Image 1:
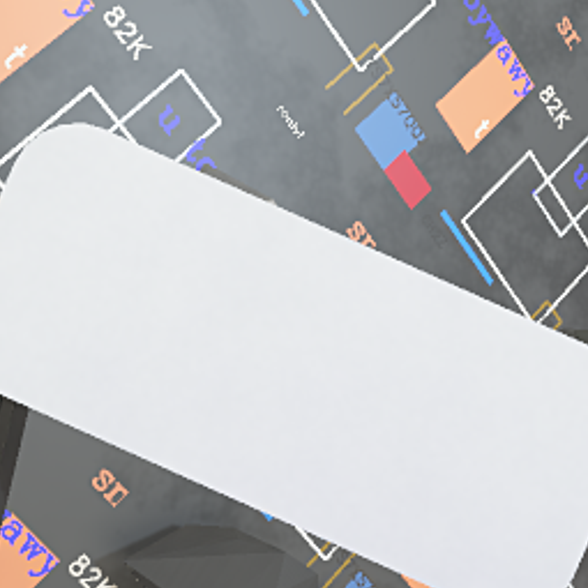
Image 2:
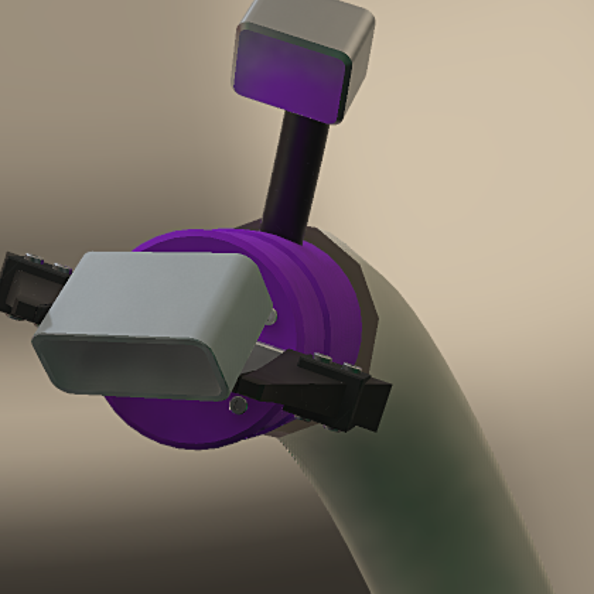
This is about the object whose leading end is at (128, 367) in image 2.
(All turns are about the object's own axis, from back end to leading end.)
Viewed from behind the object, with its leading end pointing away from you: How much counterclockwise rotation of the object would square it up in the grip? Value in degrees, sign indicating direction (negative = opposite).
+24.1

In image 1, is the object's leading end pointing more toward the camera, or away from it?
Away
